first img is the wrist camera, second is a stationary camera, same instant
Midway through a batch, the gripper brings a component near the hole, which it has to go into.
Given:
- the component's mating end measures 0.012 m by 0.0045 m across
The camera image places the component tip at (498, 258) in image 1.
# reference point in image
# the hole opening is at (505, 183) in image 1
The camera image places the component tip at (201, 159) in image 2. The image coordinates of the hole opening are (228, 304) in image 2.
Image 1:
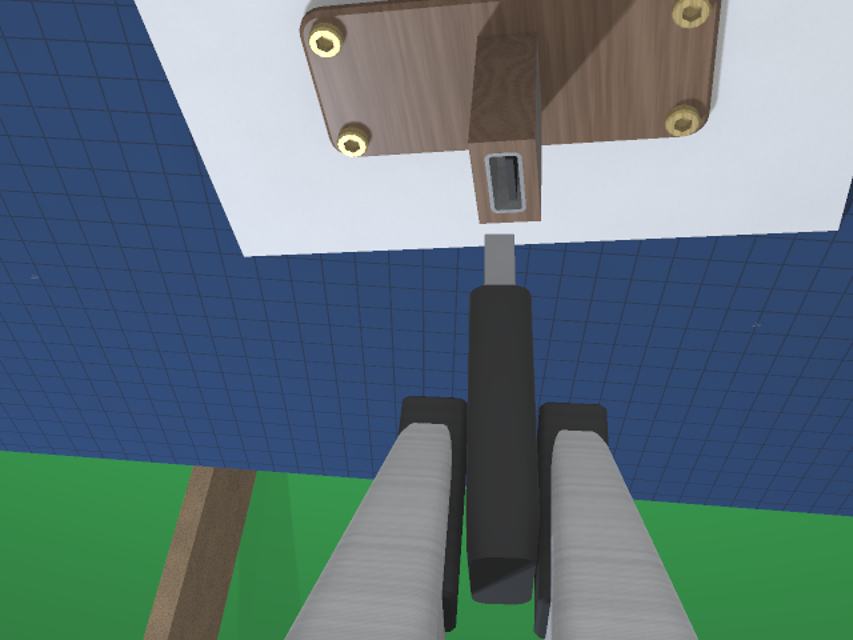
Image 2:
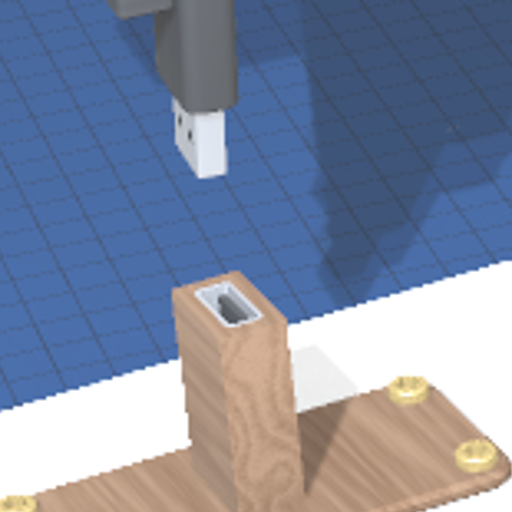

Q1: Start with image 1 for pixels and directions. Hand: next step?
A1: Tilt the component's back end 2.6 degrees to the left and 2.9 degrees toward the viewer, pivoting on its tip. Turn it 6.1 degrees anticlockwise, as seen from its back end. Shift the component 0.6 mm to the right and 4.6 mm away from the viewer. Then slide it straight in.

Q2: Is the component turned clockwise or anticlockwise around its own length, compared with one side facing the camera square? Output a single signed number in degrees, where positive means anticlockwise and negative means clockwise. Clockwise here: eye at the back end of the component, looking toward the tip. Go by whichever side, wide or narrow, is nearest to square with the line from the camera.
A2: -1.4
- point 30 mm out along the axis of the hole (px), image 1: (500, 312)
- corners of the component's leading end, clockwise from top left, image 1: (484, 232), (514, 232), (511, 283), (484, 283)
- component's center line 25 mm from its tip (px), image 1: (500, 394)
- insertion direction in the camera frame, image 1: [0.09, -0.76, 0.64]
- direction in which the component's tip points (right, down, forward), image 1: [0.04, -0.80, 0.60]
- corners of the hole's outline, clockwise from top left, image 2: (197, 292), (227, 284), (259, 316), (229, 325)
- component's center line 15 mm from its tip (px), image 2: (196, 69)
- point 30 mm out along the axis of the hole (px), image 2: (208, 127)
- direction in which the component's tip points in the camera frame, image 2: [0.03, 0.78, 0.62]
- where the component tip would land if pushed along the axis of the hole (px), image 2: (216, 292)
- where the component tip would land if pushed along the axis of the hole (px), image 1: (503, 163)

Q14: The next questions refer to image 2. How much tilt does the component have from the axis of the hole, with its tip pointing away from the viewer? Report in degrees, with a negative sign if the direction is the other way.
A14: +2.2

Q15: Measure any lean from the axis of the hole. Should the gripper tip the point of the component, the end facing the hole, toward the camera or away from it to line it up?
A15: Toward the camera
